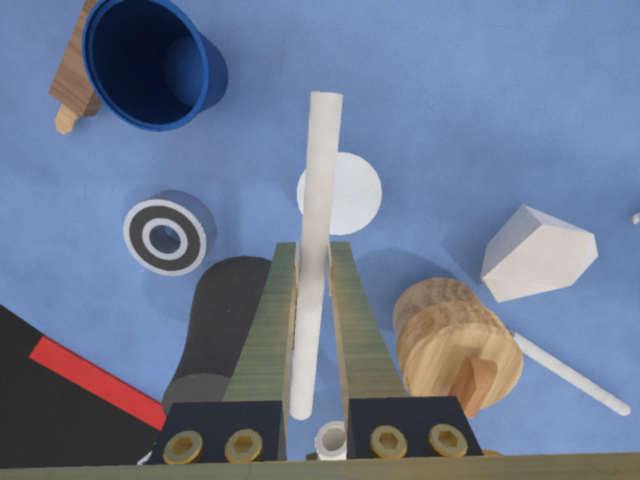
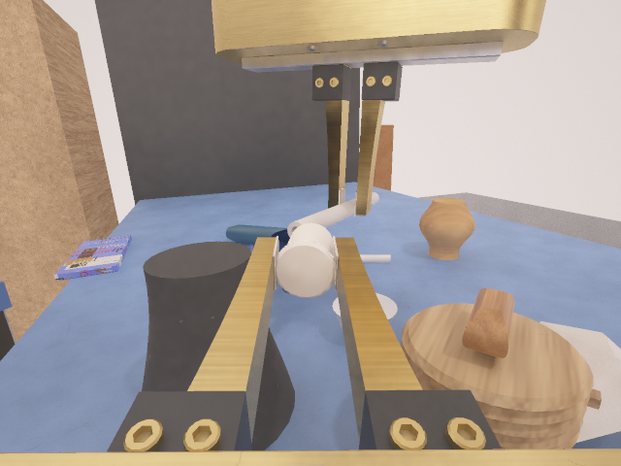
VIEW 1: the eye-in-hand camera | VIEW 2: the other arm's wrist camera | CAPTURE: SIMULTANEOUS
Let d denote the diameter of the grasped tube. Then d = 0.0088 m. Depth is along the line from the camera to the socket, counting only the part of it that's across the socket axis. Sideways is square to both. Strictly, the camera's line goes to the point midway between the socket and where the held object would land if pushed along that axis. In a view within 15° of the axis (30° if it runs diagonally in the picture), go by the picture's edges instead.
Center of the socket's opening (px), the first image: (333, 438)
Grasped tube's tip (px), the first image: (300, 410)
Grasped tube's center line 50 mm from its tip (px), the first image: (309, 302)
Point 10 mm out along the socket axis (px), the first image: (326, 422)
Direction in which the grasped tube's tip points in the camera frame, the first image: [-0.08, 0.93, 0.37]
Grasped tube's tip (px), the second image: (296, 231)
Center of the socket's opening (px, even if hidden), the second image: (311, 243)
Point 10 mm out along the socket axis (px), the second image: (313, 234)
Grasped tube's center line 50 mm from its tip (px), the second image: (339, 212)
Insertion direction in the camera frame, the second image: [-0.09, 0.34, -0.94]
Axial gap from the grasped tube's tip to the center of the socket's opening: 18.2 mm
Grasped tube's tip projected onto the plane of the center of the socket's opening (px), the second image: (290, 246)
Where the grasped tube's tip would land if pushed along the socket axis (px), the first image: (314, 438)

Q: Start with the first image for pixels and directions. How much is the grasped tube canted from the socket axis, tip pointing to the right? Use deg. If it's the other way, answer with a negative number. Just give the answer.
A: -22

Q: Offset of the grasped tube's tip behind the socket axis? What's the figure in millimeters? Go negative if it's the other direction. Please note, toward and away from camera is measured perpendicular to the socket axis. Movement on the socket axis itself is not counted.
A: 4.4

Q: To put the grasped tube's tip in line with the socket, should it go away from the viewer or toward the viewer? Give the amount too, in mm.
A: Toward, 4.4 mm

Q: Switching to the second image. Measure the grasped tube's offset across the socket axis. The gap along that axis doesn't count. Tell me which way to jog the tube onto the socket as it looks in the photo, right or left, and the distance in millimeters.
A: Right, 7.4 millimeters

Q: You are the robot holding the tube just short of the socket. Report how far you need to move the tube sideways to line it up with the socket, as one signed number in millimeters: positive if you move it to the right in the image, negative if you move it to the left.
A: +7.4 mm
